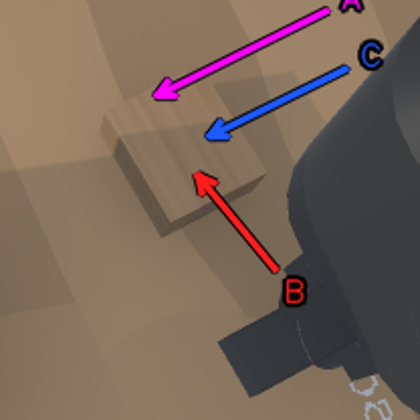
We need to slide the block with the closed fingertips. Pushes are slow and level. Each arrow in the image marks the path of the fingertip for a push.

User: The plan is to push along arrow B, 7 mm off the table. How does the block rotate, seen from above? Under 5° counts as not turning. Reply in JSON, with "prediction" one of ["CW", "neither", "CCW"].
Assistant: {"prediction": "neither"}
